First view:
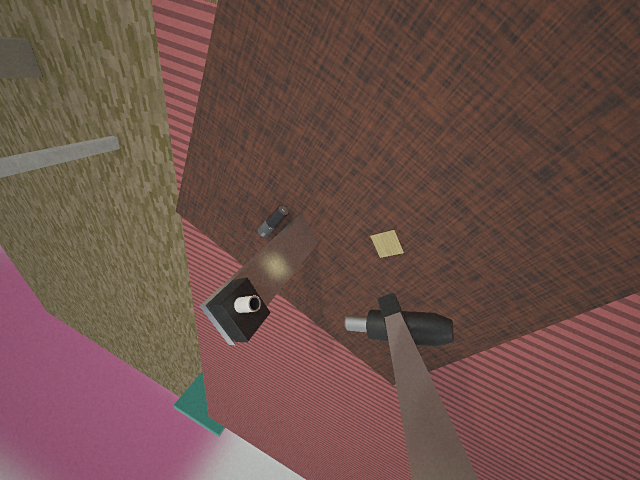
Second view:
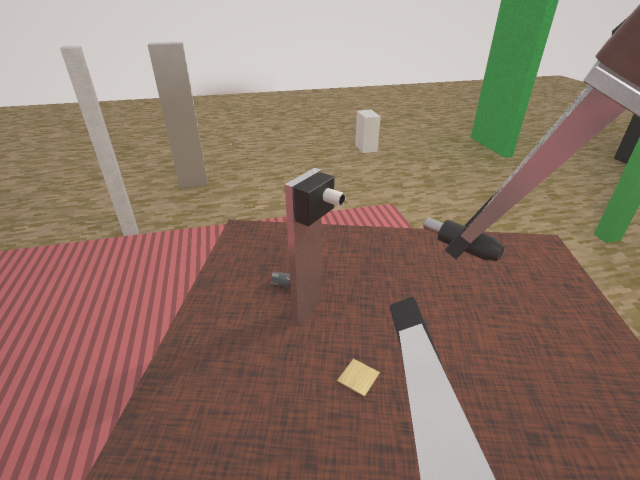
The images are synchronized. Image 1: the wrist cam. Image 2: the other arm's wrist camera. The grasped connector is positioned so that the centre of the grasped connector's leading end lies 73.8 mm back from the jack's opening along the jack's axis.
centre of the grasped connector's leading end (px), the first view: (346, 322)
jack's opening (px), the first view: (254, 303)
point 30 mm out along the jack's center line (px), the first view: (286, 300)
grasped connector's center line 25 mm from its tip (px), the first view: (392, 326)
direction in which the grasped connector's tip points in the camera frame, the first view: [-0.87, 0.06, 0.48]
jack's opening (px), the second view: (341, 199)
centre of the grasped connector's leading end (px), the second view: (425, 222)
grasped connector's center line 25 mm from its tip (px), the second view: (459, 236)
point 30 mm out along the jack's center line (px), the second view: (374, 210)
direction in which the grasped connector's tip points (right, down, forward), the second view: [-0.72, -0.39, 0.57]
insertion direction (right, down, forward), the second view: [-0.81, -0.33, 0.48]
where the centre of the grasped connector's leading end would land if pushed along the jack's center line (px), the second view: (334, 193)
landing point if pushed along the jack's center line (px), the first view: (253, 325)
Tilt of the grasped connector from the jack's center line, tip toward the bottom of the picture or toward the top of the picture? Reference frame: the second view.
up
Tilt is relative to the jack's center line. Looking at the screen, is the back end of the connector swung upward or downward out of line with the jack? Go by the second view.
downward
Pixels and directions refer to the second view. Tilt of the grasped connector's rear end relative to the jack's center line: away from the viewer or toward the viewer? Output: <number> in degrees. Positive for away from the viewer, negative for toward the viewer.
-7
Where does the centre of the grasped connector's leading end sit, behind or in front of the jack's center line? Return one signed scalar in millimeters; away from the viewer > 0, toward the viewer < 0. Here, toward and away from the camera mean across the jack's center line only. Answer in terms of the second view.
-14.3
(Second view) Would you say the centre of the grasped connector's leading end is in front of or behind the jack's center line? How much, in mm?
14.3 mm in front
